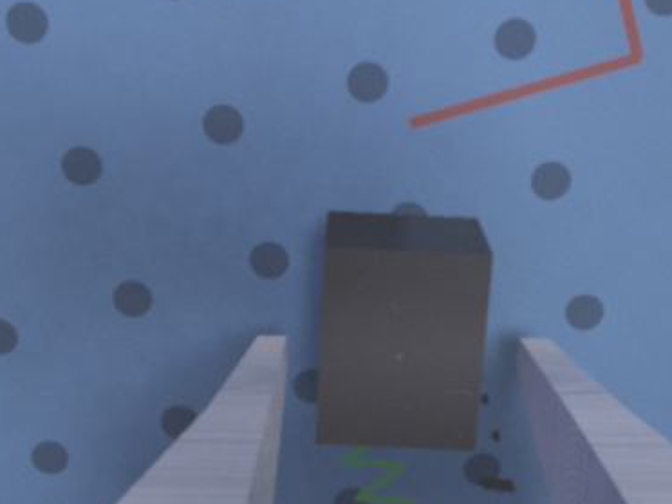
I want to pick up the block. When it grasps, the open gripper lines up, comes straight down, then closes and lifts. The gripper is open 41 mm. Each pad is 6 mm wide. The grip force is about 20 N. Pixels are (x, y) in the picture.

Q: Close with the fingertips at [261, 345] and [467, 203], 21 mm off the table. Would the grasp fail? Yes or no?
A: Yes
